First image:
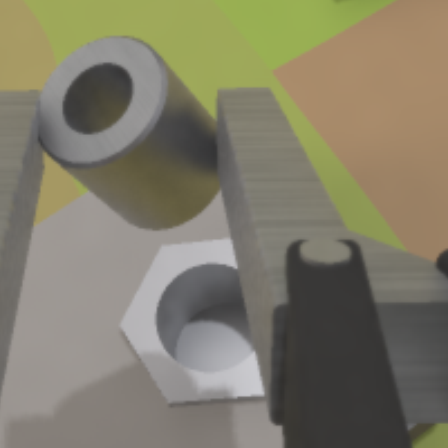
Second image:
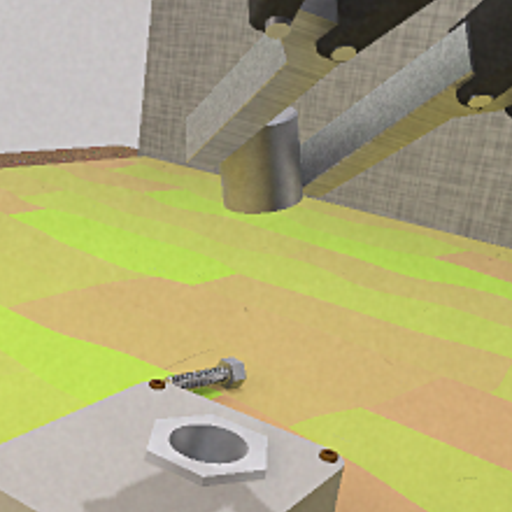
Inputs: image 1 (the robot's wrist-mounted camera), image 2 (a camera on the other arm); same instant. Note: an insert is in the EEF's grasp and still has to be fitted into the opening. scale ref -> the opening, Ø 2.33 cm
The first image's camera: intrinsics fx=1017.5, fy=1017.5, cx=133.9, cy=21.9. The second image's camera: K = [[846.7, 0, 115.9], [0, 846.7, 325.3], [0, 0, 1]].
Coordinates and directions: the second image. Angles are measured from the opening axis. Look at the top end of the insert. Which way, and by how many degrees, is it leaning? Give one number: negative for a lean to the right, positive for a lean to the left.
+12.1°
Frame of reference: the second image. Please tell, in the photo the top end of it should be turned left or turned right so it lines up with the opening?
right
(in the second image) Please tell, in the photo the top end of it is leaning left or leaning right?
left
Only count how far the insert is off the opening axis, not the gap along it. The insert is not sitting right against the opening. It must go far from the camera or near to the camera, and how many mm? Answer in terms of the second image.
Far from the camera, by 1.0 mm.
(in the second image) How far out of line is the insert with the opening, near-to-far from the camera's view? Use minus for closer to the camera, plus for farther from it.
-1.0 mm
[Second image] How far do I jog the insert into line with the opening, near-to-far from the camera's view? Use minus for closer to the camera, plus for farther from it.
+1.0 mm
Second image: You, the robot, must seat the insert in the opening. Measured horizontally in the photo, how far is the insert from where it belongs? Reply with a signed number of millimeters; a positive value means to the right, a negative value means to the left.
+5.1 mm
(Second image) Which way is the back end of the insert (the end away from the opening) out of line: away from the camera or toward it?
Toward it
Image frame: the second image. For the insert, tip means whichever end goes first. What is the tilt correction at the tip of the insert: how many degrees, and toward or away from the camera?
7.7° toward the camera
